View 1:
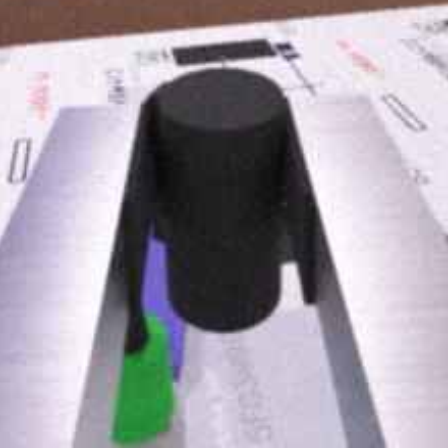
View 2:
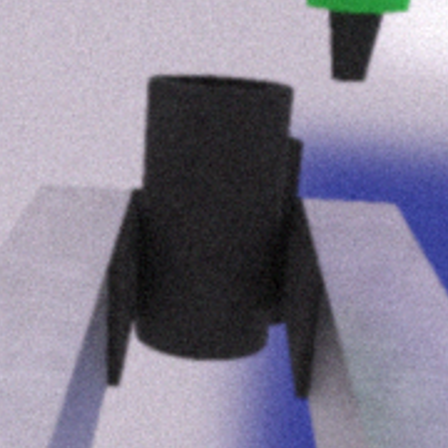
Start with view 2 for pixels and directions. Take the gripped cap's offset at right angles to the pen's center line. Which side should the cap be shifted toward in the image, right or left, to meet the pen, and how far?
Right, 16 mm

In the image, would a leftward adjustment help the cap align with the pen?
No

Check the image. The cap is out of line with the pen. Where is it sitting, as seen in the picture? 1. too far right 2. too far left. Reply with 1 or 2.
2

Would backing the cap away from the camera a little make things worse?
No

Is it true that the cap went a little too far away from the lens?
No

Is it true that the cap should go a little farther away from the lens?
Yes

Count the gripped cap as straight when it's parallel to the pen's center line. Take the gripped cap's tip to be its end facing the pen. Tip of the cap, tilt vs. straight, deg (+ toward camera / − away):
-5°
